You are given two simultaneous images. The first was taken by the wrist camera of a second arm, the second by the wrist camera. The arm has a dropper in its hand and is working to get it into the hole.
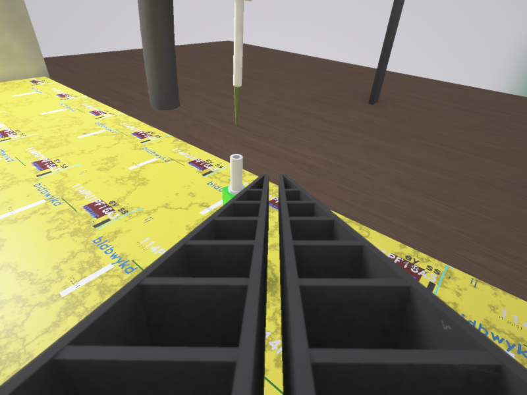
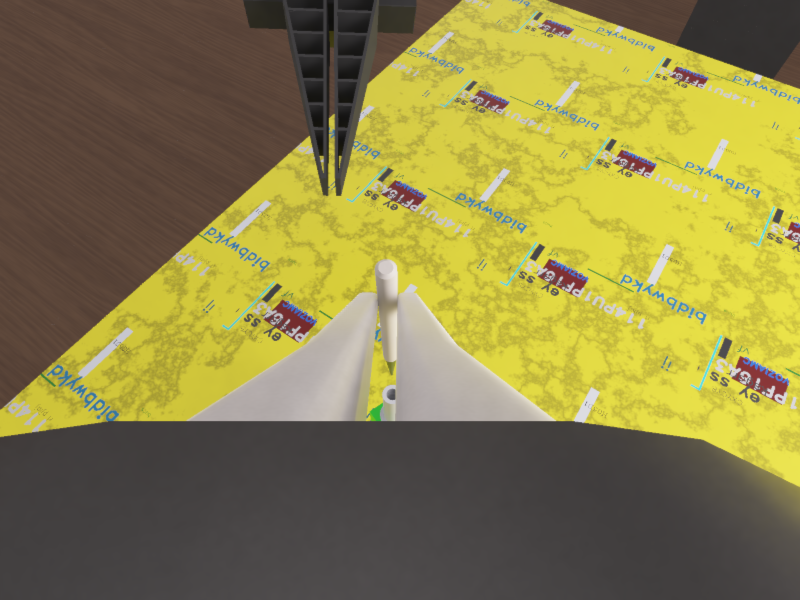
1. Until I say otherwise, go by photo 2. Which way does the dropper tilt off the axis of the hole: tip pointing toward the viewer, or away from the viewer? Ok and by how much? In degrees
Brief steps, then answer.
If it were straight, the dropper would be seen about 23° from end-on
It's seen about 15° from end-on
Its back end leans 23 - 15 = 8° toward the viewer, so its tip points away from the viewer
Answer: Away, 8°
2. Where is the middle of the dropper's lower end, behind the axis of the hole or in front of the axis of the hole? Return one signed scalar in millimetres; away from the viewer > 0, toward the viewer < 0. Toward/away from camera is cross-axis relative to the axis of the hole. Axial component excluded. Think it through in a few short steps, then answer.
Photo 2: tip at (391, 374), hole at (392, 394)
Photo 1: tip at (236, 126), hole at (236, 156)
Let g be the gap along the axis, d the offset away from photo 2's camera, and s the offset to the right in photo 2
s ≈ 0.0 mm
In photo 2 it looks 8.9 mm out along the axis: 0.35 g + 0.94 d = 8.9
In photo 1 it looks 22.3 mm out along the axis: 0.89 g - 0.45 d + 0.06 s = 22.3
Solving: g = 25.1 mm, d = 0.1 mm
Answer: 0.1
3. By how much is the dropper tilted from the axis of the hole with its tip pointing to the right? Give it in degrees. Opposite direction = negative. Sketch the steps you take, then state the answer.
Tip at (391, 374)
50 mm back along its center line: (389, 337)
If it were straight, that would be at (390, 320)
The difference has a component of 1.0 px to the left
At about 2.74 px/mm, that's 1.0 / 2.74 = 0.4 mm
Its back end leans asin(0.4 / 50) = 0° that way
Answer: 0
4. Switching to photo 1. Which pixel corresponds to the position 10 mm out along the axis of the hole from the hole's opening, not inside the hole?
(236, 145)
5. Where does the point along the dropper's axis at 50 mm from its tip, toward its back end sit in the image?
(238, 52)
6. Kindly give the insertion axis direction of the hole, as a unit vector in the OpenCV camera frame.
[-0.06, 0.82, 0.57]
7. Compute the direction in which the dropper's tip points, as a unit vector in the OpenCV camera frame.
[-0.07, 0.89, 0.45]
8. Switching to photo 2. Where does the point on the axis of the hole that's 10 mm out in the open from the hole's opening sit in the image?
(392, 386)
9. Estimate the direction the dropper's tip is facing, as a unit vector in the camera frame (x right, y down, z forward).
[0.00, 0.40, 0.92]
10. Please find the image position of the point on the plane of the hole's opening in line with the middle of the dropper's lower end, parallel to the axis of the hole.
(392, 394)
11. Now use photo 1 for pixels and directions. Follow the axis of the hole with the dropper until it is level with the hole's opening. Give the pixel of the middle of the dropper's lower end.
(236, 156)
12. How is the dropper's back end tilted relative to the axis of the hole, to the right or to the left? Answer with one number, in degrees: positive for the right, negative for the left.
1
